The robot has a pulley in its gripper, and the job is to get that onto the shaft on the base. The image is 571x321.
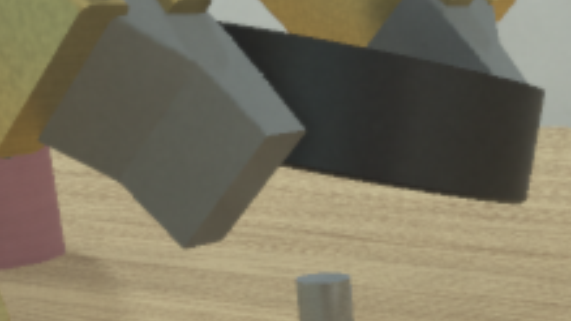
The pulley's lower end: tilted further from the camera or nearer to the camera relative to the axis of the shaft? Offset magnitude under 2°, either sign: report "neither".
Nearer
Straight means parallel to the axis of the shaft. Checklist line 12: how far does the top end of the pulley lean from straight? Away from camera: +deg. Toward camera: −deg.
4°
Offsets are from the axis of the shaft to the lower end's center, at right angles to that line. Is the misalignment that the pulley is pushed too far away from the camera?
Yes
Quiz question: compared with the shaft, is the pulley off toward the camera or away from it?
Away from it
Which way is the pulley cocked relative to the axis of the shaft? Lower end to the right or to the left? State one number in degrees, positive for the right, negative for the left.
-12
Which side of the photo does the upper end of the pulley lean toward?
The right.
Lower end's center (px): x=352, y=172
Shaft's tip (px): x=323, y=277
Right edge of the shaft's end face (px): x=350, y=276
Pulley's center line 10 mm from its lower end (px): x=362, y=105
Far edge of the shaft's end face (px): x=323, y=273
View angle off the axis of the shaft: 79°
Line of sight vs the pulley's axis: 88°
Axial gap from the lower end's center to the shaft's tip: 15 mm
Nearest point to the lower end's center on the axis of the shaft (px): x=314, y=178
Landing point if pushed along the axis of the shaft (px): x=360, y=269
